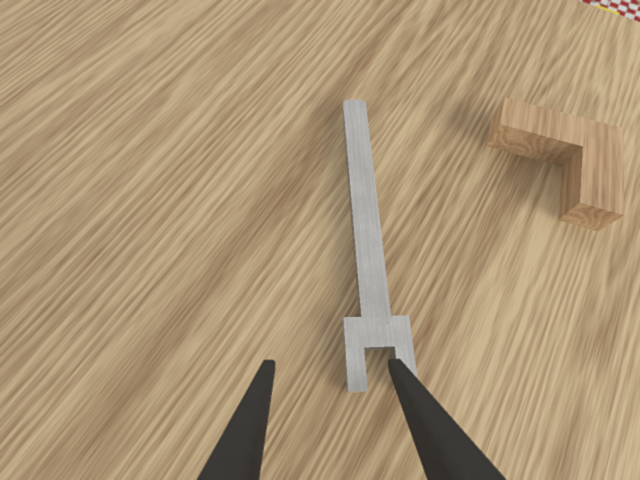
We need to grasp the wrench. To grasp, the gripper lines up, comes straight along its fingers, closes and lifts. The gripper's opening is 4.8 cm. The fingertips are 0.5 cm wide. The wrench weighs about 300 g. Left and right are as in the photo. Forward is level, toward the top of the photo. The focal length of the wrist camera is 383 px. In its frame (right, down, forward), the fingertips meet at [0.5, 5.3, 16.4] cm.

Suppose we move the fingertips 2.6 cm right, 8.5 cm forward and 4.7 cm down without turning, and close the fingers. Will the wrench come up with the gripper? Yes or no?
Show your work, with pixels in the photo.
Open fingertips: [328, 235] and [404, 234]
Their height above the table: 0.6 cm
Way in: clear.
The fingers overlap it by 0.7 cm from their tips.
Width at the pads: 1.6 cm
Once gripped, the pads press on it head-on.
Weight: about 300 g
Center of mass: [366, 235]
The pads can hold that.
Answer: Yes
